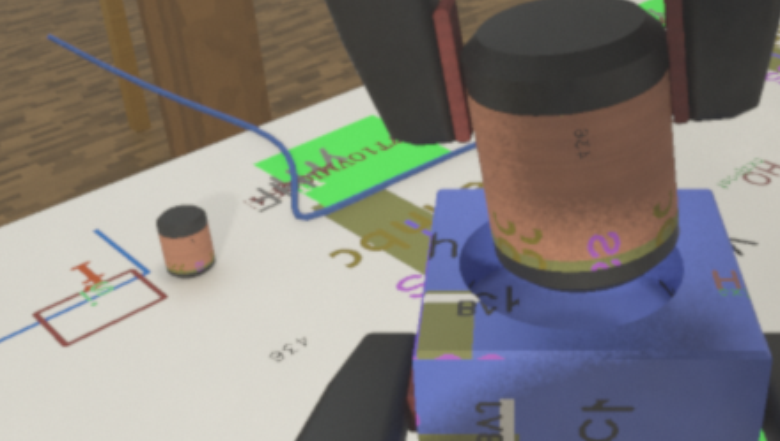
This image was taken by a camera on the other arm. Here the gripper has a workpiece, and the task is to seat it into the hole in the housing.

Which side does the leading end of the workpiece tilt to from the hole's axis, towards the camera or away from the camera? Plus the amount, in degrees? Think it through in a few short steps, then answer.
Leading end at (587, 248)
20 mm back along its center line: (569, 98)
If it were straight, that would be at (594, 97)
The difference has a component of 0.3 px away from the camera
At about 3.74 px/mm, that's 0.3 / 3.74 = 0.1 mm
Its tail end leans asin(0.1 / 20) = 0° that way
Answer: 0 degrees
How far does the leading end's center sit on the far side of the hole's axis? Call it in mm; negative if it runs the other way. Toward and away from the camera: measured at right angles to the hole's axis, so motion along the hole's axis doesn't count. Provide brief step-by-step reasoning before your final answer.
Leading end at (587, 248), hole at (570, 259)
Gap along the axis ≈ 5.7 mm
Pushed straight in, it lands at (586, 286)
Its miss has a component of 26.2 px towards the camera
Scale that way ≈ 4.55 px/mm
Offset = 26.2 / 4.55 = 5.8 mm
Answer: -5.8
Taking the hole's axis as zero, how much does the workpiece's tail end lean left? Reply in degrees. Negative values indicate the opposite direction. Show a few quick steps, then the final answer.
Leading end at (587, 248)
20 mm back along its center line: (569, 98)
If it were straight, that would be at (594, 97)
The difference has a component of 24.6 px left
At about 9.0 px/mm, that's 24.6 / 9.0 = 2.7 mm
Its tail end leans asin(2.7 / 20) = 8° that way, so its leading end points right
Answer: +8
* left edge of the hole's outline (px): (459, 255)
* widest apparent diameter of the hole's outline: 225 px
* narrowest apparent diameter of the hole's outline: 127 px
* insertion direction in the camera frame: [0.00, 0.88, 0.47]
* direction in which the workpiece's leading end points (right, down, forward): [0.14, 0.88, 0.45]
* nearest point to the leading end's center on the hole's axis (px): (572, 222)
